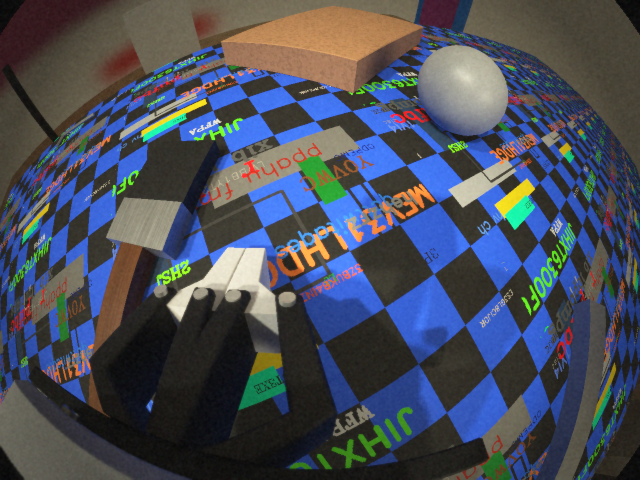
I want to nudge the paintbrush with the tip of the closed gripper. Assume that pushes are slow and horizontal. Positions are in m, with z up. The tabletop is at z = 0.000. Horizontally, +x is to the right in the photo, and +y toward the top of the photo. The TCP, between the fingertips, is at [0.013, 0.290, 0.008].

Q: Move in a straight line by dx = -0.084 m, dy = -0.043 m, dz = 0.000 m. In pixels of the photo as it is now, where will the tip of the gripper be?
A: [98, 337]

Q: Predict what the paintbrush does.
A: It slides, and turns clockwise by about 15° (seen from above).
